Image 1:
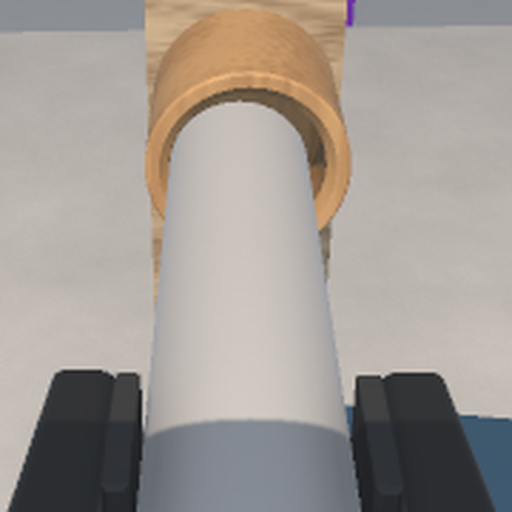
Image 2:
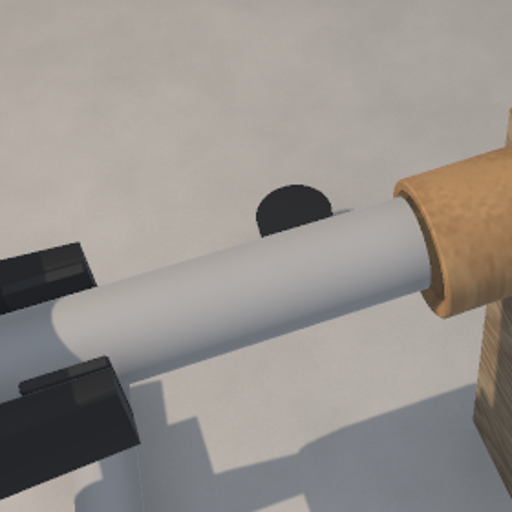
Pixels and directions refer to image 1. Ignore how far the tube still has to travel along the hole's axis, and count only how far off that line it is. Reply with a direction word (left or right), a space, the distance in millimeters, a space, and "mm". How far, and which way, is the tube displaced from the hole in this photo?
left 1 mm

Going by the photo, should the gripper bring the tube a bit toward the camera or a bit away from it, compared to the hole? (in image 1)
A bit away from the camera, 1 mm.

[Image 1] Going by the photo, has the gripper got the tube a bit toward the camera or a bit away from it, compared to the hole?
A bit toward the camera, 1 mm.

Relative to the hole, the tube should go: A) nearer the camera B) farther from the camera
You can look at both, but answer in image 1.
B
